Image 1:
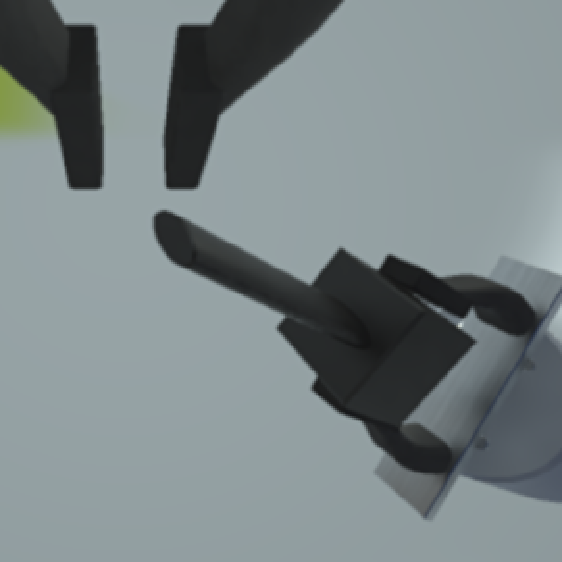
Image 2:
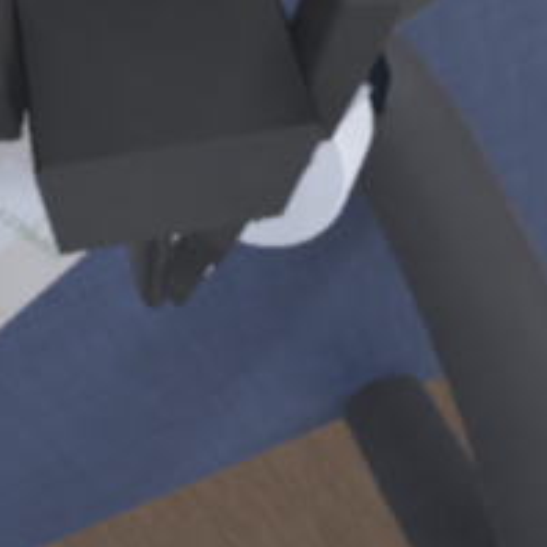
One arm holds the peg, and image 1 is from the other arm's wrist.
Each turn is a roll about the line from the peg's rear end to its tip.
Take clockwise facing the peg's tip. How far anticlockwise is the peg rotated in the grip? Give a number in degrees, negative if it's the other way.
-11
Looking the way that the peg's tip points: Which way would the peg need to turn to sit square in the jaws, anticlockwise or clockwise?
Clockwise
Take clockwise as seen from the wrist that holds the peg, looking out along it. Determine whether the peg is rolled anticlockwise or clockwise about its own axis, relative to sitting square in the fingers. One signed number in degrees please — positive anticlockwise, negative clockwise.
11
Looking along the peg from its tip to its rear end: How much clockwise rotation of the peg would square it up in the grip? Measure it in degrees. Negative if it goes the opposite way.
-11
